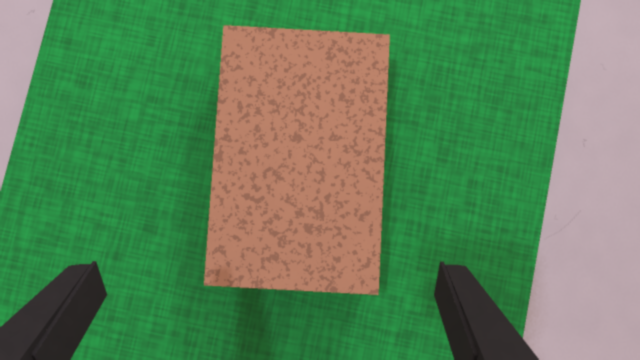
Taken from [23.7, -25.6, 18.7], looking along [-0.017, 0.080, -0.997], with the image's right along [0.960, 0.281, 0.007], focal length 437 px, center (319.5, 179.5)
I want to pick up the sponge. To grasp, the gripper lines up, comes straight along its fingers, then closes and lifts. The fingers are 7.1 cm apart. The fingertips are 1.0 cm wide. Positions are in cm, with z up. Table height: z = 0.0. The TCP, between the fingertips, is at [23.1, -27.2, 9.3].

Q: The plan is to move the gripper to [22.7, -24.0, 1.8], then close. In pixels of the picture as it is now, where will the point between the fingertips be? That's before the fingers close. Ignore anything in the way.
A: [303, 167]

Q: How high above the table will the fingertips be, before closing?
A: 1.8 cm

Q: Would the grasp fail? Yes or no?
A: No
